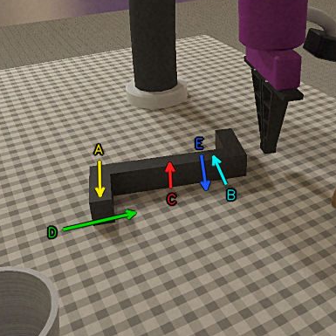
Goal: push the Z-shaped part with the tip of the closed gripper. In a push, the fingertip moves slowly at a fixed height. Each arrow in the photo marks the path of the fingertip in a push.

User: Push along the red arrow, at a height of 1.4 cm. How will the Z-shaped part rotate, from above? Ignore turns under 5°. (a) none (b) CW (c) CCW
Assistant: a
